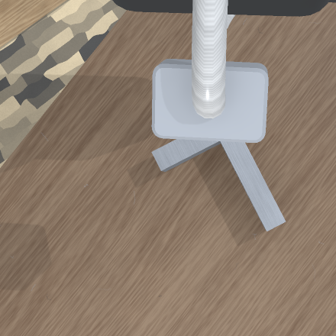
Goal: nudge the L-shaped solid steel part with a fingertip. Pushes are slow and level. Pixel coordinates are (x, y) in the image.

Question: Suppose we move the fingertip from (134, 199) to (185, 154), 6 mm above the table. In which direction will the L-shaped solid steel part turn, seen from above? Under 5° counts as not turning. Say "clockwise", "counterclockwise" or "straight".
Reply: clockwise
